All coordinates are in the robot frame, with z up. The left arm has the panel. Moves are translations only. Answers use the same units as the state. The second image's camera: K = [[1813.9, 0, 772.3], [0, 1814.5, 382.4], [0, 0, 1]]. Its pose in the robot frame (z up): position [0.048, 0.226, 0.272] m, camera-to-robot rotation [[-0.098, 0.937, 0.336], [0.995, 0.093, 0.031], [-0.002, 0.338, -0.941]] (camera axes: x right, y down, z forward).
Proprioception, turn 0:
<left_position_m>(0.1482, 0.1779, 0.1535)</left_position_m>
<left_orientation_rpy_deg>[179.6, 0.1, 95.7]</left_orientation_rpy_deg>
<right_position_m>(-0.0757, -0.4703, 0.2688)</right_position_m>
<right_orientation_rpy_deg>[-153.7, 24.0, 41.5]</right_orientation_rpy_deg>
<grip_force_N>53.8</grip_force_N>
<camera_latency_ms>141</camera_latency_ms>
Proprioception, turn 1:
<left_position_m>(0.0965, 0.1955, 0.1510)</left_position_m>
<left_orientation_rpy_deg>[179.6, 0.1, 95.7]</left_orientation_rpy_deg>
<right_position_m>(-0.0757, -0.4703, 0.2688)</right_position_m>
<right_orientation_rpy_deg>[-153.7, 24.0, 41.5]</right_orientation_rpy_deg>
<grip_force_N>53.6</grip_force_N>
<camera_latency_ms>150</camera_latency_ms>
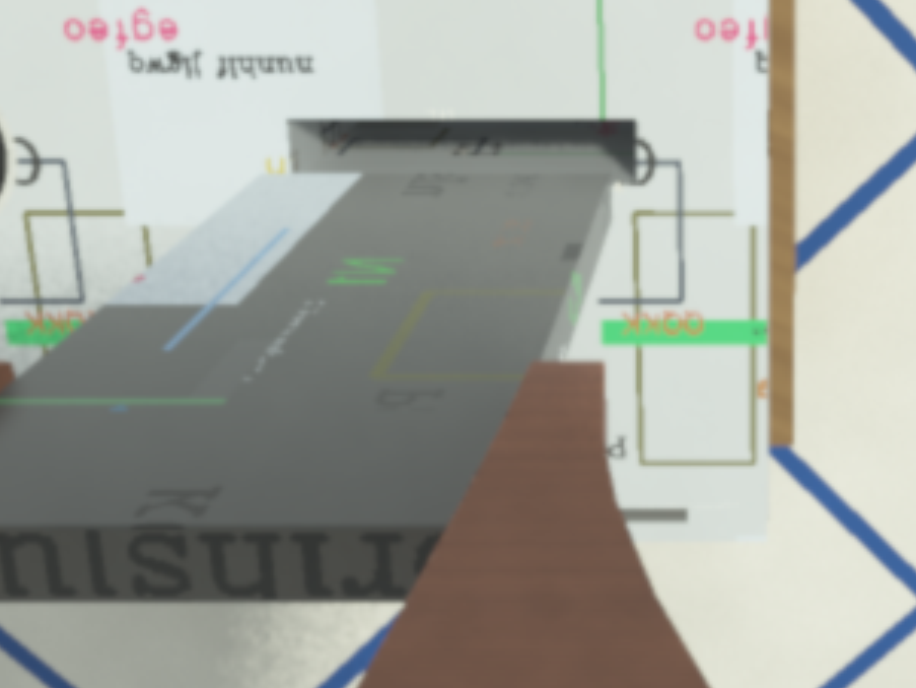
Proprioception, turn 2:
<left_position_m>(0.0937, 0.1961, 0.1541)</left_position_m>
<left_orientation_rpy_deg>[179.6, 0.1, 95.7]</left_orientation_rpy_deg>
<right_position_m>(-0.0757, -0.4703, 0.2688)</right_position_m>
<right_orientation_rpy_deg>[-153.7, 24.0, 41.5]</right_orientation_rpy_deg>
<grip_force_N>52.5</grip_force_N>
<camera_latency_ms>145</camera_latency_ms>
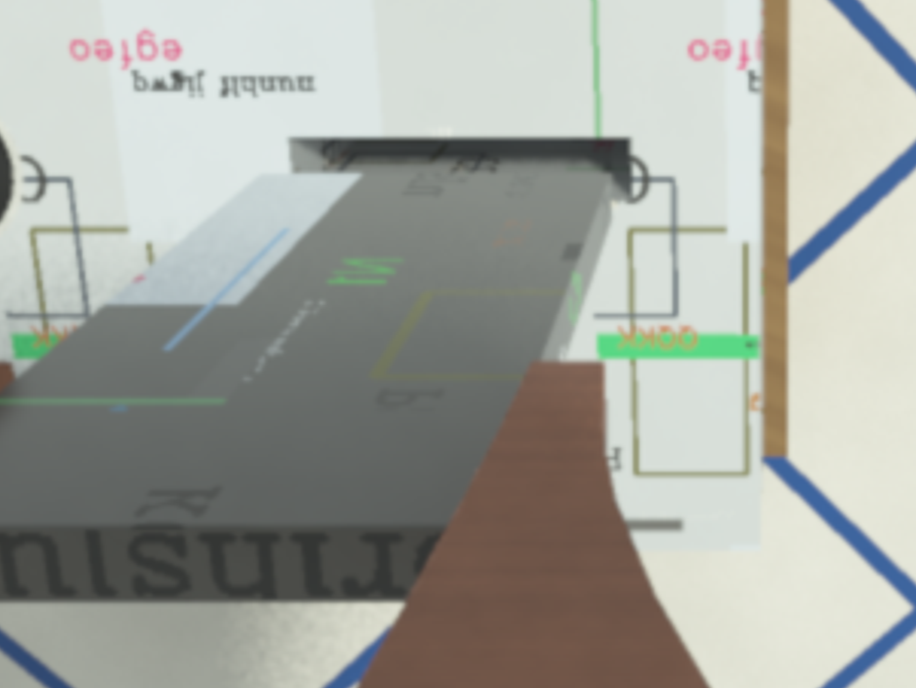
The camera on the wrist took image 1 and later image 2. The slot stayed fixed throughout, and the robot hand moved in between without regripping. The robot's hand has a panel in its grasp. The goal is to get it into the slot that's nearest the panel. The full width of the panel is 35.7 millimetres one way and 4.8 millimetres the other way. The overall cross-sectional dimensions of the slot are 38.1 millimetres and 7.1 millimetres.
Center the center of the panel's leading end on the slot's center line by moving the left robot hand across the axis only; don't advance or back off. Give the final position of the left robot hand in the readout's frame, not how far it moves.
(0.0948, 0.1958, 0.1541)
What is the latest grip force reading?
52.5 N
